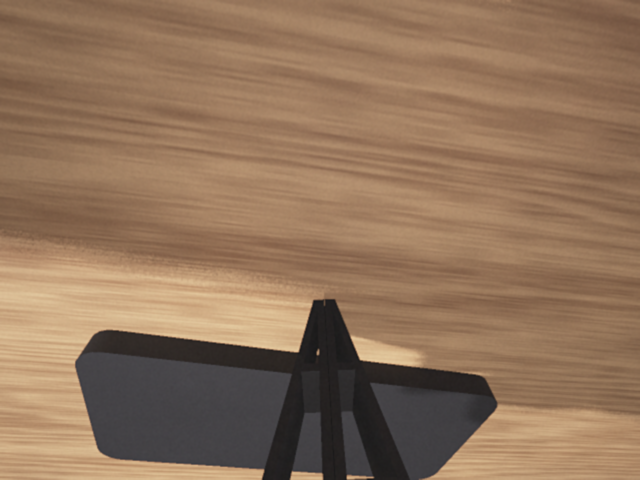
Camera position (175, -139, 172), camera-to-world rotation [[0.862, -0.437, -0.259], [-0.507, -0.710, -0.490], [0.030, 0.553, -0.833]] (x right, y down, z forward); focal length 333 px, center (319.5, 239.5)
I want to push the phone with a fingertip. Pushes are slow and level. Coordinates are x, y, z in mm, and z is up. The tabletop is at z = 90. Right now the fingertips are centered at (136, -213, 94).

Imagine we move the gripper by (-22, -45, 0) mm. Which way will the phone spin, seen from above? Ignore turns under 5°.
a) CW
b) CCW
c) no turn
a
